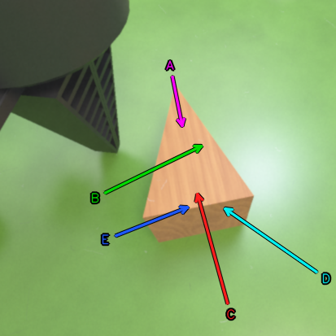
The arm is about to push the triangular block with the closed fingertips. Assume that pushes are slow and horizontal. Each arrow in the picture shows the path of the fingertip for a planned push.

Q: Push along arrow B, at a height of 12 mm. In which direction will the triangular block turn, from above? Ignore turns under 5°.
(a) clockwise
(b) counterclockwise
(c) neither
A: a
